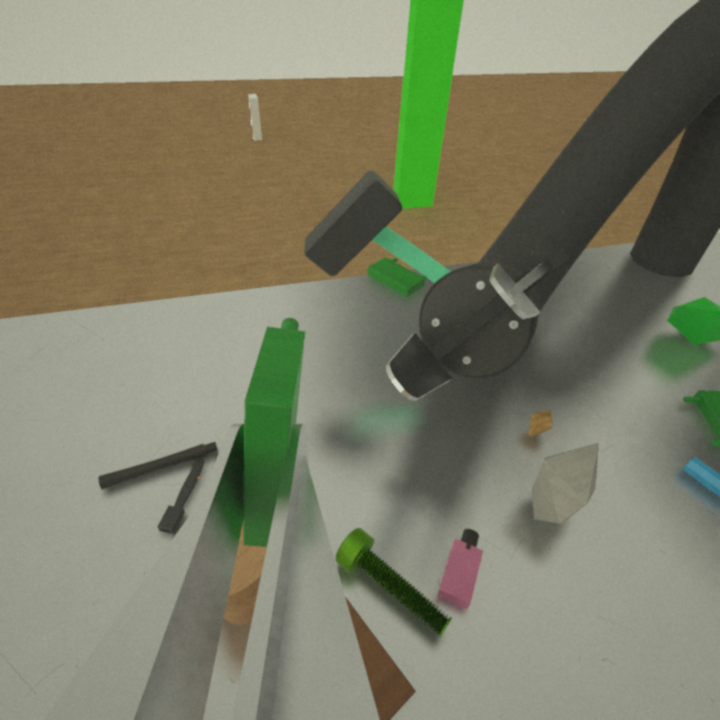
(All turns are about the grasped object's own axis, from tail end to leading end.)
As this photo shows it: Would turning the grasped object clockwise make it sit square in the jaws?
No

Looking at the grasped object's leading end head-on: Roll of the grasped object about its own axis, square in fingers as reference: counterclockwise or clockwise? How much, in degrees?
9 degrees counterclockwise

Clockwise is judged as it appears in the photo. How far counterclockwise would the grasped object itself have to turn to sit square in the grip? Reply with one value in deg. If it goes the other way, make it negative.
9
